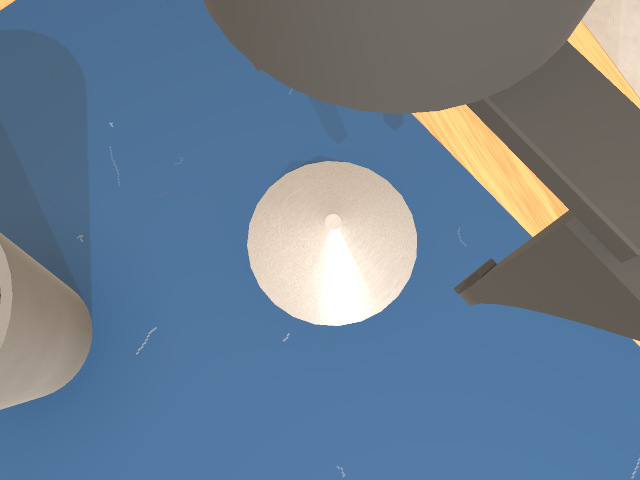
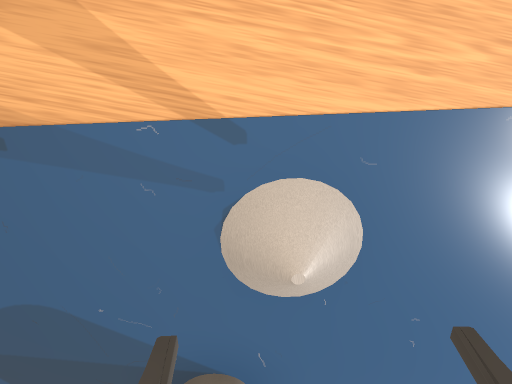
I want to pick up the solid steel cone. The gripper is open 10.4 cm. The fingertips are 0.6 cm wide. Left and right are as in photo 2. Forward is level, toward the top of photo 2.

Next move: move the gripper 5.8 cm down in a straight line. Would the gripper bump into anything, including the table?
No
